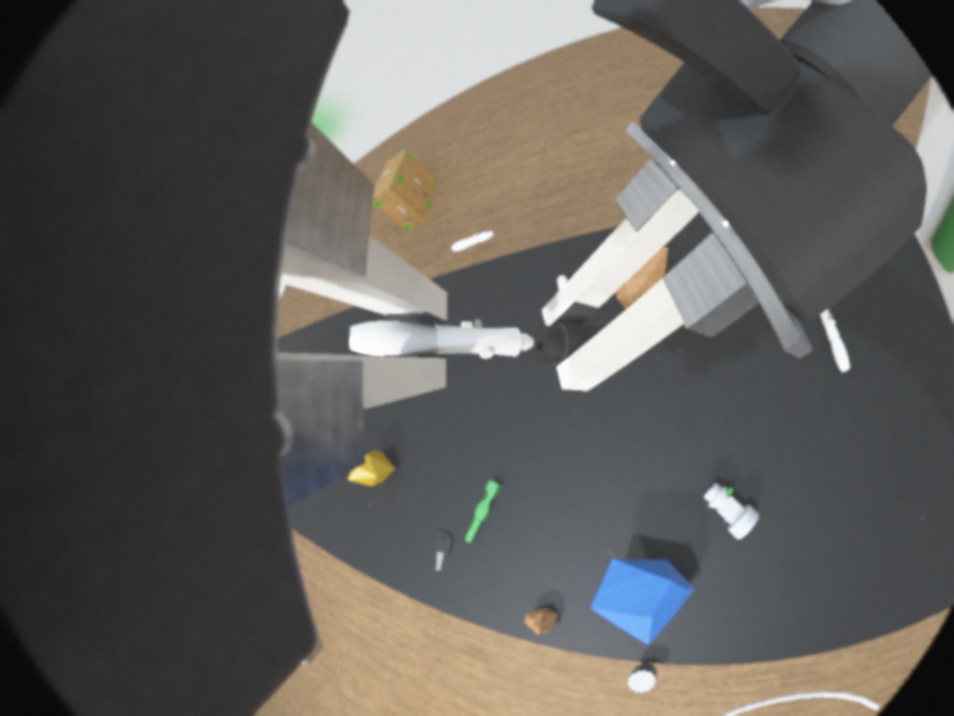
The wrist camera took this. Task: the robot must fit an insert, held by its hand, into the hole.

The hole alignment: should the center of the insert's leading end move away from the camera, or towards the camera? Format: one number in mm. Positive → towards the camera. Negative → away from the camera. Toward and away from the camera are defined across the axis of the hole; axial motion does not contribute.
-8.7
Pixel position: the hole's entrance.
[539, 343]
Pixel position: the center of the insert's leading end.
[531, 342]
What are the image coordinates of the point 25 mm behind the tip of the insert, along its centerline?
[479, 340]
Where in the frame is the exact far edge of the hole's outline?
[536, 343]
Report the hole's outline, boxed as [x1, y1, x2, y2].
[536, 335, 543, 350]
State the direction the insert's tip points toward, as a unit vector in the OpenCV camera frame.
[0.95, 0.01, 0.32]
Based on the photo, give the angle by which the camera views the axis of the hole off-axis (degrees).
63
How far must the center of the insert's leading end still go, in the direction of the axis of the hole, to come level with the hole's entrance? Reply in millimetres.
8.5 mm
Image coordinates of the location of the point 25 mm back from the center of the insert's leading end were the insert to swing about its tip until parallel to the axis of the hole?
[478, 340]
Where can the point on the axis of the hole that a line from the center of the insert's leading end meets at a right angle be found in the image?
[523, 342]
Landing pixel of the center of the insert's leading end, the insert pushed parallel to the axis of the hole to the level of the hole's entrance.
[548, 342]
